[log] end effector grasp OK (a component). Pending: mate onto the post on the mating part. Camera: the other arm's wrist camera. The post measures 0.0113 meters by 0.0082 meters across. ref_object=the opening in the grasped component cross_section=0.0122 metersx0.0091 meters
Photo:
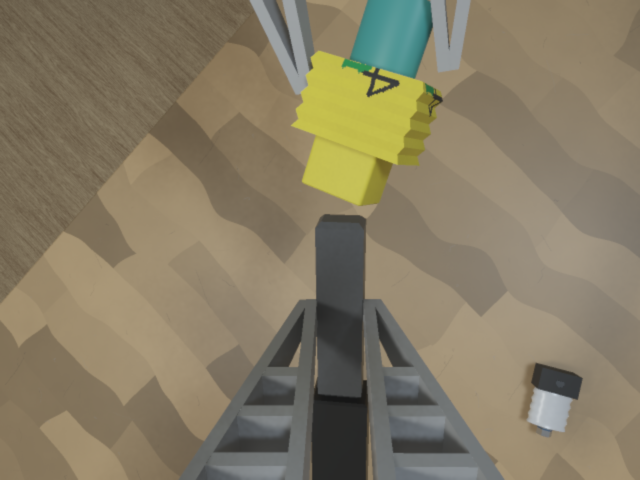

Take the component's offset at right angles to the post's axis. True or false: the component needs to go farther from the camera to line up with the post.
False
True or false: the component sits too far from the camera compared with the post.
True
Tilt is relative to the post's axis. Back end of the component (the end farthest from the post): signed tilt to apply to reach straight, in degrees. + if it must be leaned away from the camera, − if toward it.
-6°
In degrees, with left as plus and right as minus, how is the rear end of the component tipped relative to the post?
-18°
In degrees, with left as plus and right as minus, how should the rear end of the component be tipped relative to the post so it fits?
+18°
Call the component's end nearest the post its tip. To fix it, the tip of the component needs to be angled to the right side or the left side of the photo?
It needs to be angled to the right side.
